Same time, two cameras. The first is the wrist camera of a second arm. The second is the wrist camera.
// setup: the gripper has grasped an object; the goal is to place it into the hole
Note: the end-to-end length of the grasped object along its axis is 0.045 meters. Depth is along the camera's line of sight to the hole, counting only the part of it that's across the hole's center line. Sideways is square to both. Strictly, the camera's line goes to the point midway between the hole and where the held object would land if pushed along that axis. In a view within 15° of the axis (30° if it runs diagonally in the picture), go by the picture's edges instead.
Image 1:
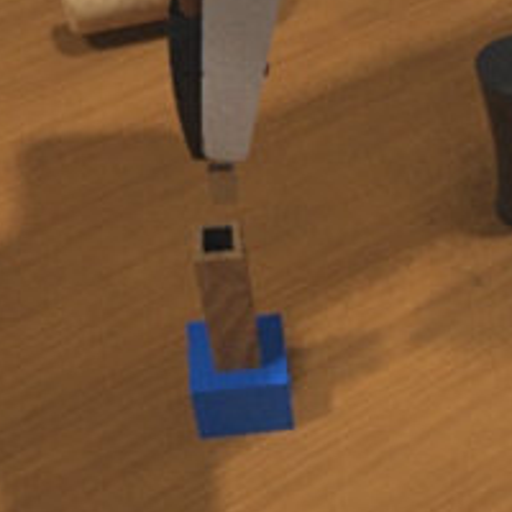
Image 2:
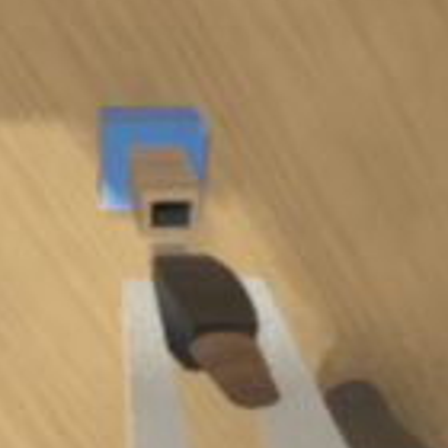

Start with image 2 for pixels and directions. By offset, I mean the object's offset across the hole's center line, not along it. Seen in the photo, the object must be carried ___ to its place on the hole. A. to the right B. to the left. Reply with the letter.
A

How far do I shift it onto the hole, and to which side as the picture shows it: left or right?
3.1 mm to the right

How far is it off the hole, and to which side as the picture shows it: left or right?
3.1 mm to the left

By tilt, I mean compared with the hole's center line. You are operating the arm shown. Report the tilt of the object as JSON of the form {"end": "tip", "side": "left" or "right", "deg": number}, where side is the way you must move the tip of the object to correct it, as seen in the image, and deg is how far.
{"end": "tip", "side": "right", "deg": 6}

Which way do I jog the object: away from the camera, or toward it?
toward

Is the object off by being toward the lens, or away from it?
Away from the lens, 1.6 mm.
